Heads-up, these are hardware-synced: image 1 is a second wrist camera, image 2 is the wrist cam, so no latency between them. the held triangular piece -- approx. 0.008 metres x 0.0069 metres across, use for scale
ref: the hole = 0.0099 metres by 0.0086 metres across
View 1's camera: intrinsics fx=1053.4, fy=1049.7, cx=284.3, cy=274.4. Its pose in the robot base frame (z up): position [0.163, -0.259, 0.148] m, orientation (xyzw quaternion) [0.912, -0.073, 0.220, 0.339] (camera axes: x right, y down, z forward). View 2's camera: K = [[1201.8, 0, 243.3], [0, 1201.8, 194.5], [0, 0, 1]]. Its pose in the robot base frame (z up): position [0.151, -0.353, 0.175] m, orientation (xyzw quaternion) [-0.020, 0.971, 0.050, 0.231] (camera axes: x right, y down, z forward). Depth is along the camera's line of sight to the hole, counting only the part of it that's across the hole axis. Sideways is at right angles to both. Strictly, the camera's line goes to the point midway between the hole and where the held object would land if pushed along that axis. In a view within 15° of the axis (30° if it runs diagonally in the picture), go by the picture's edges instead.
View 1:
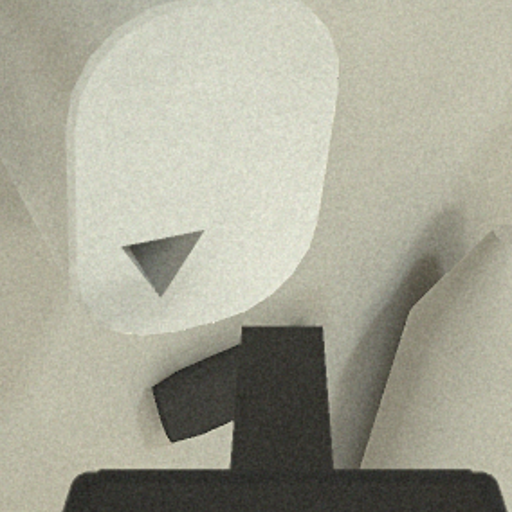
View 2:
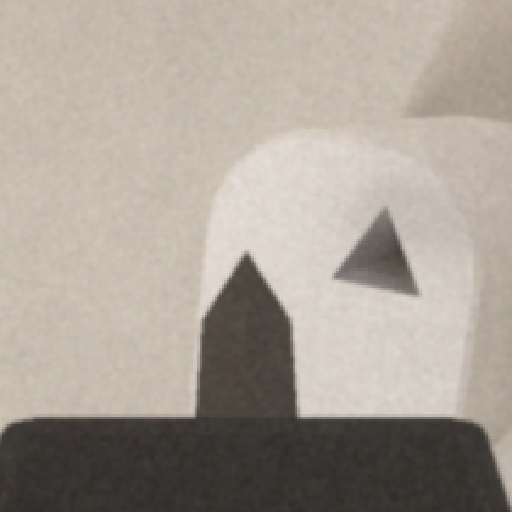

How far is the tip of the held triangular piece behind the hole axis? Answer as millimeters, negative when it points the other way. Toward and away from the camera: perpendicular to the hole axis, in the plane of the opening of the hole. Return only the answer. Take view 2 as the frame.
5.2
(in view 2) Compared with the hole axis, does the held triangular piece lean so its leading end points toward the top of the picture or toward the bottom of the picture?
up
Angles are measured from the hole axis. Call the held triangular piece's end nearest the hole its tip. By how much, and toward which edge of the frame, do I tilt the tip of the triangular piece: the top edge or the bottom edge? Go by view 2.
26.6° toward the bottom edge
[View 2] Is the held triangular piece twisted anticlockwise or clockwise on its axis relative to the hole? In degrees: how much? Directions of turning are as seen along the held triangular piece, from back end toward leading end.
anticlockwise, 2.7°
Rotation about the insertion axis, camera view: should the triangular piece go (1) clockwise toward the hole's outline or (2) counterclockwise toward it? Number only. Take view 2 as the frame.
1
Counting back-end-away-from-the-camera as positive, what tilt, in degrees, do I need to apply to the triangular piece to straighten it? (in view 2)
18.0 degrees
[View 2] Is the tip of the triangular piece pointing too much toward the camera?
No
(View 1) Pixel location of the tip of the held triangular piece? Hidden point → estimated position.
(282, 346)
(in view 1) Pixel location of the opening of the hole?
(162, 258)
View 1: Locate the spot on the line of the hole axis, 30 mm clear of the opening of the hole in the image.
(284, 445)
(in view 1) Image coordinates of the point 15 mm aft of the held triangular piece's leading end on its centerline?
(282, 426)
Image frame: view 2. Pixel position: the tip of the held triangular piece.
(246, 296)
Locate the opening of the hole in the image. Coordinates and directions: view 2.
(379, 260)
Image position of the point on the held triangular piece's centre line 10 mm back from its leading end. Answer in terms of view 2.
(246, 355)
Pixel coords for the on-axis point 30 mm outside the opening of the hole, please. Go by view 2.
(244, 313)
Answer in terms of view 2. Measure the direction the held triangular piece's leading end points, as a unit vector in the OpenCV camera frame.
[0.00, -0.40, 0.92]
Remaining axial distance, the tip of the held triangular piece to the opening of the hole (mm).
19.2 mm
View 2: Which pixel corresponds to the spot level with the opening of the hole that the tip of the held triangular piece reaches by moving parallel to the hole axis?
(330, 265)
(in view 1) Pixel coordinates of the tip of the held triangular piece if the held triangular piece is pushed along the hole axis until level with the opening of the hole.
(205, 239)
